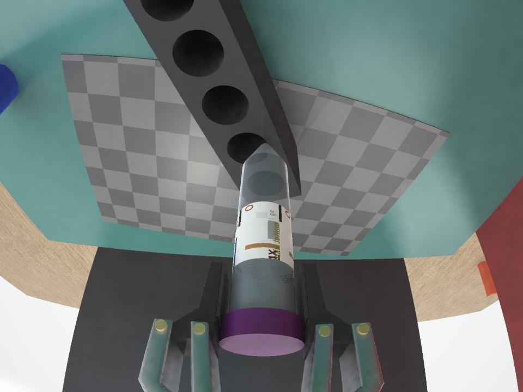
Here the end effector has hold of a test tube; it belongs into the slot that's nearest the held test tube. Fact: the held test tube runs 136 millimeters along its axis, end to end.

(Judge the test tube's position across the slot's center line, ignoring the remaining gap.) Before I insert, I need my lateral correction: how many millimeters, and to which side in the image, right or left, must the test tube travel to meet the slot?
12.4 mm, left
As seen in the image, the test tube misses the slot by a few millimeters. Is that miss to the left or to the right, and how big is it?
To the right, 12.4 mm
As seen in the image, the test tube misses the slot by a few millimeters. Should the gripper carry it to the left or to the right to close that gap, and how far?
To the left, 12.4 mm
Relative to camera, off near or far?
Near
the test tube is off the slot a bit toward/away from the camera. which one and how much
toward, 6.7 mm
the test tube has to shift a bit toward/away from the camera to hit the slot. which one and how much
away, 6.7 mm
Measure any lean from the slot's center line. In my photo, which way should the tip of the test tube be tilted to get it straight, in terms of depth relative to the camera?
Toward the camera
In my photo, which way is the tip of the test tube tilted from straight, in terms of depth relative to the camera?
Away from the camera
